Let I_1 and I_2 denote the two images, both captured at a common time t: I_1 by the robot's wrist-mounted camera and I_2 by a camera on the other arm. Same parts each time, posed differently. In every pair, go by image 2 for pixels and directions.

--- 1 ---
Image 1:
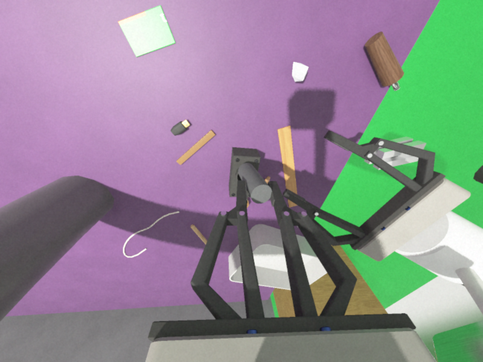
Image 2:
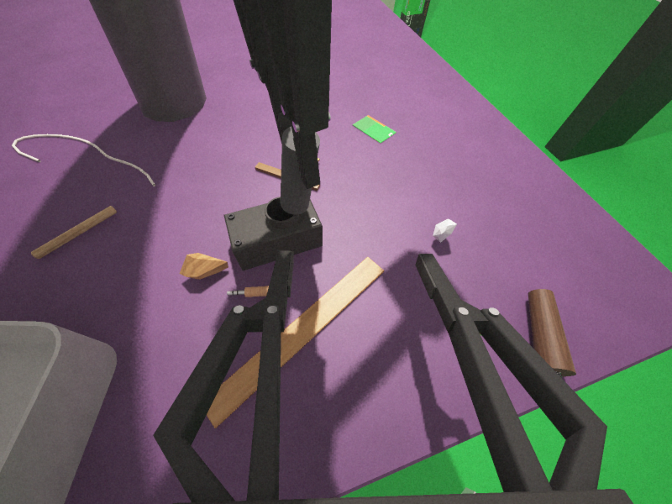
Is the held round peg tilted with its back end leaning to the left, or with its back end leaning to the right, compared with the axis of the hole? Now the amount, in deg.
Right, 8°
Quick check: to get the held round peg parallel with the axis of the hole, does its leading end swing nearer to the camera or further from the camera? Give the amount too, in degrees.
Nearer, 5°
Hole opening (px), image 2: (281, 208)
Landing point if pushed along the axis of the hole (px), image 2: (294, 204)
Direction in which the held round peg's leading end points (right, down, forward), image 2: [-0.17, 0.46, 0.87]

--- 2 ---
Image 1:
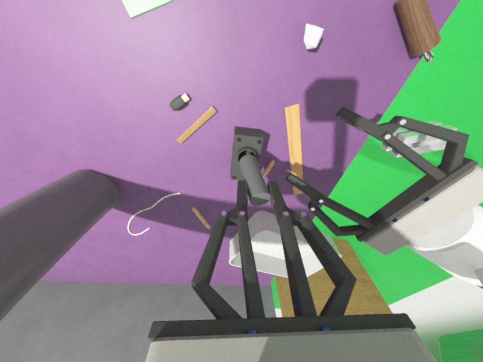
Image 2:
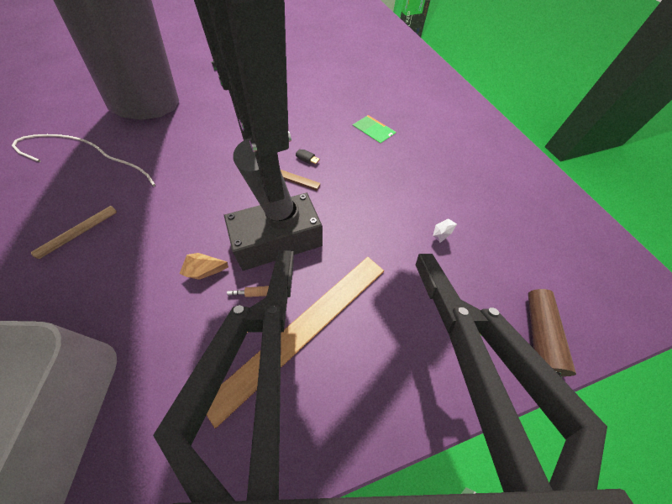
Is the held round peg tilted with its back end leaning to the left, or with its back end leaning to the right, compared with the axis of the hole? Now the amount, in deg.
Left, 7°
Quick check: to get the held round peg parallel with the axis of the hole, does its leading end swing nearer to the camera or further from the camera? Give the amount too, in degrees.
Nearer, 11°
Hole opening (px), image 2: (281, 208)
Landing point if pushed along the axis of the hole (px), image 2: (279, 210)
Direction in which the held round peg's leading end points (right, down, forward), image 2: [0.06, 0.32, 0.94]

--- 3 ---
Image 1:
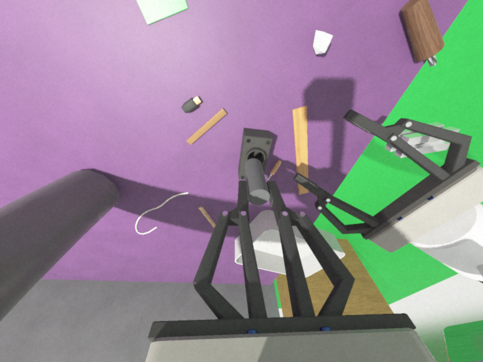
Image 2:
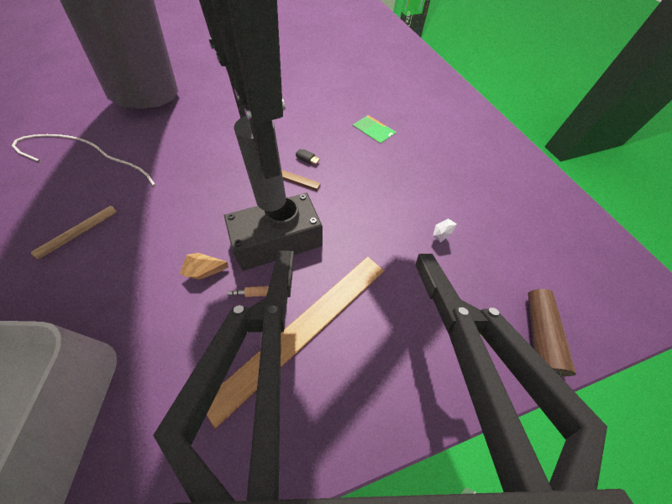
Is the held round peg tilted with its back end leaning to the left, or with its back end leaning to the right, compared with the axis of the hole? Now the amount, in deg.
0°
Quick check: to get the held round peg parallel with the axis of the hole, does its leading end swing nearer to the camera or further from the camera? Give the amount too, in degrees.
0°
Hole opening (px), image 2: (281, 208)
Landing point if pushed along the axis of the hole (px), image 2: (273, 207)
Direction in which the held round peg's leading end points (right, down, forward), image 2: [-0.02, 0.51, 0.86]
